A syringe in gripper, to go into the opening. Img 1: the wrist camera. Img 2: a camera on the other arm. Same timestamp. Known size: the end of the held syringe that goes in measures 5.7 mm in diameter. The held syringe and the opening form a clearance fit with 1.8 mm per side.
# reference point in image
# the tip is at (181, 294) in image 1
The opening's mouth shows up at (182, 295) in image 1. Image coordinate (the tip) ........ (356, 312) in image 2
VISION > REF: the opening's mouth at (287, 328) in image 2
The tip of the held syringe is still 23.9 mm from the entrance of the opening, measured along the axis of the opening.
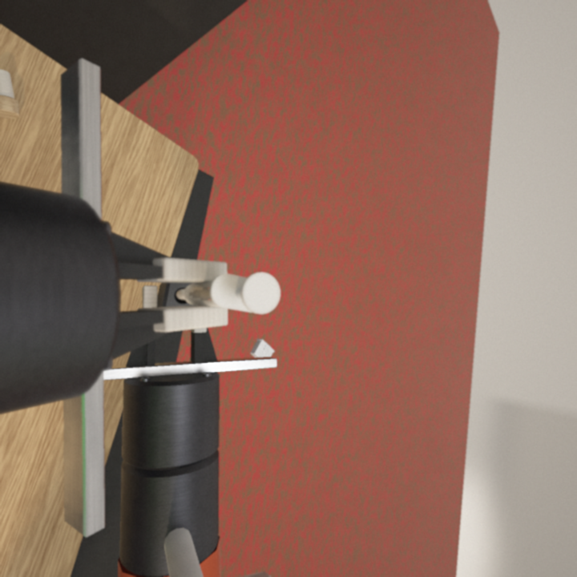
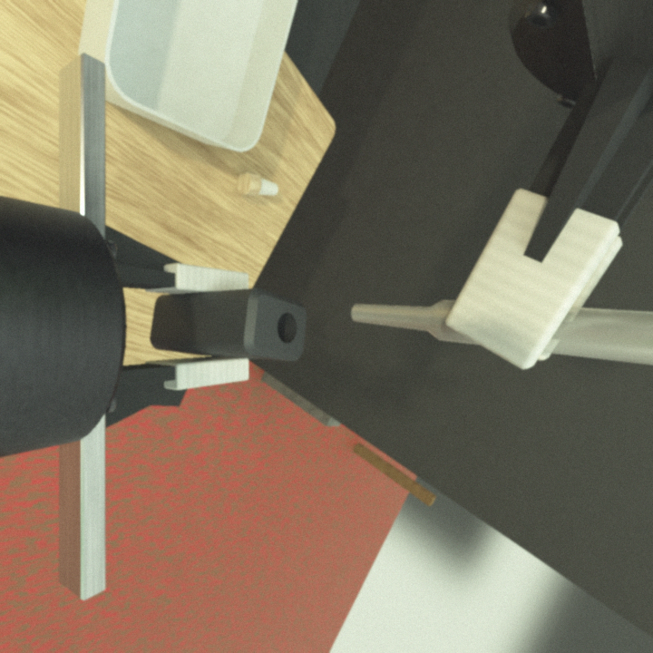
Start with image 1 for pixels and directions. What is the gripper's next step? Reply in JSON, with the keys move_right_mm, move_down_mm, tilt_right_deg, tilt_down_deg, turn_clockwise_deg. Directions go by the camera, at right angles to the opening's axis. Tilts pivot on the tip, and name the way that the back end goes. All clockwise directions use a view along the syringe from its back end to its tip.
{"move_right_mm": 4.1, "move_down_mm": -0.4, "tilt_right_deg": -5, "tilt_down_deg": -2, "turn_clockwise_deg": 0}
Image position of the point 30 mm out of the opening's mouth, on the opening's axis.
(192, 293)
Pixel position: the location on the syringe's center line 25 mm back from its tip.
(195, 294)
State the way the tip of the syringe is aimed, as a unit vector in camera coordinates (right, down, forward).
[-0.49, 0.02, 0.87]
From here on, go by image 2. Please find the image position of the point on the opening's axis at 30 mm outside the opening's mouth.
(377, 328)
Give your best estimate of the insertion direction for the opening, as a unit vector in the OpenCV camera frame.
[-0.83, 0.00, 0.56]
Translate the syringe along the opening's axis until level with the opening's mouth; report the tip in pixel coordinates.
(286, 314)
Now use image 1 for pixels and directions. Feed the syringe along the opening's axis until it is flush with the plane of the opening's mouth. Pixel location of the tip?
(174, 296)
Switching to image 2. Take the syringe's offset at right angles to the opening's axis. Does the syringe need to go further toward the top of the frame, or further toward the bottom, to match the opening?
Further toward the bottom
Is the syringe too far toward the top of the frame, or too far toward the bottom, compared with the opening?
Too far toward the top
